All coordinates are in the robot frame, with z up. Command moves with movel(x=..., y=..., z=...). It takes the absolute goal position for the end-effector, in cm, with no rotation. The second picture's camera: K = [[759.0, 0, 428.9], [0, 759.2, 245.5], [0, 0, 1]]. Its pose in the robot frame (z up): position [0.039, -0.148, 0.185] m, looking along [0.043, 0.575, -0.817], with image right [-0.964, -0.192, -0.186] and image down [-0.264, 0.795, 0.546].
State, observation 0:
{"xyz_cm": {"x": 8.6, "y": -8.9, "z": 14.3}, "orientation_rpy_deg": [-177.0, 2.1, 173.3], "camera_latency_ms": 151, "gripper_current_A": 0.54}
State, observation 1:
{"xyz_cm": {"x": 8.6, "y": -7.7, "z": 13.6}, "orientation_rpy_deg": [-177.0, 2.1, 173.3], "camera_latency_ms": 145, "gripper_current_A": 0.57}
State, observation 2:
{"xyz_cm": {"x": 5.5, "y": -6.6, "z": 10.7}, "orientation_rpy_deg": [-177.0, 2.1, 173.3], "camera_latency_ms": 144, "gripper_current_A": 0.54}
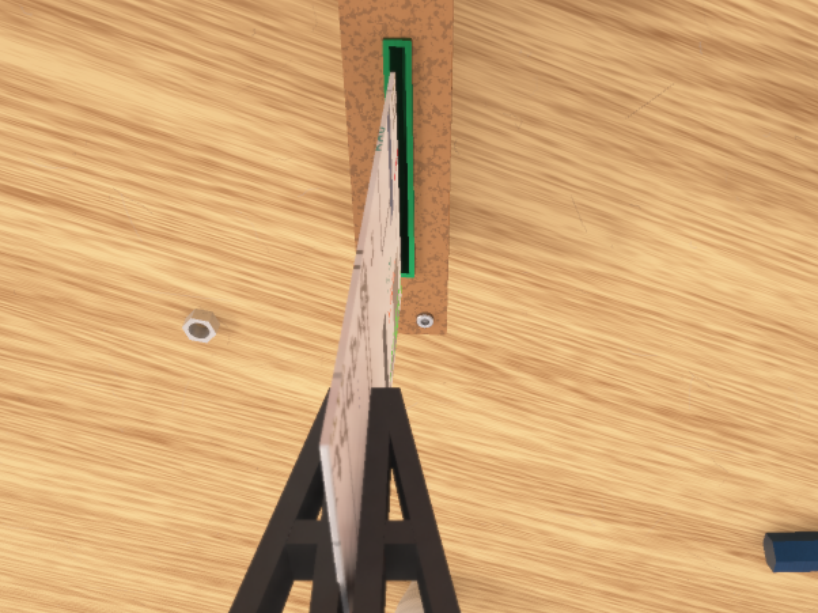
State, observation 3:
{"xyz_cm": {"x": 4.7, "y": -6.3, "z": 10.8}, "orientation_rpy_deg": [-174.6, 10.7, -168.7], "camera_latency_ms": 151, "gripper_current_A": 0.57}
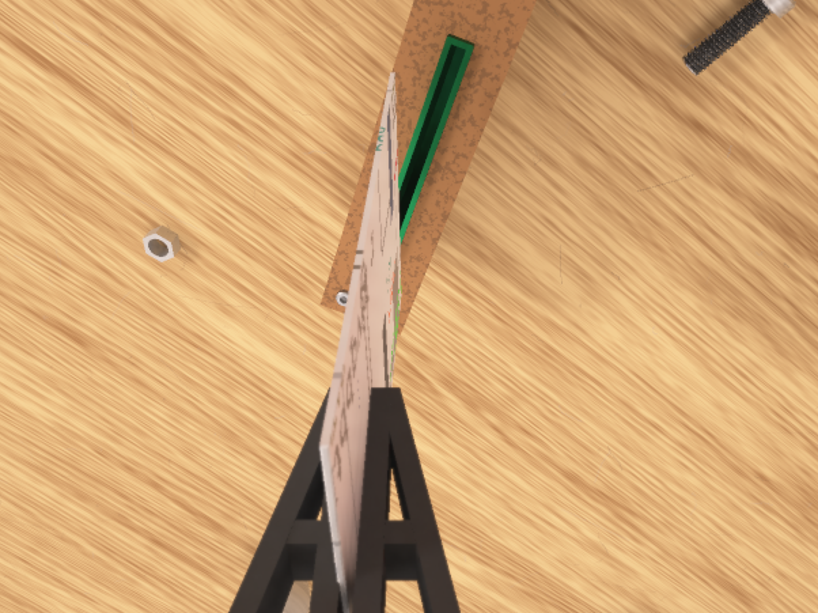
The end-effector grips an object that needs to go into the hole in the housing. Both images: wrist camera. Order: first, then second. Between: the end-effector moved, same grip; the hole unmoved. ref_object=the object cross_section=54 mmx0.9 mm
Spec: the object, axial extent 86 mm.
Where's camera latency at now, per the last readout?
151 ms

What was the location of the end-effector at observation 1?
{"x": 8.6, "y": -7.7, "z": 13.6}
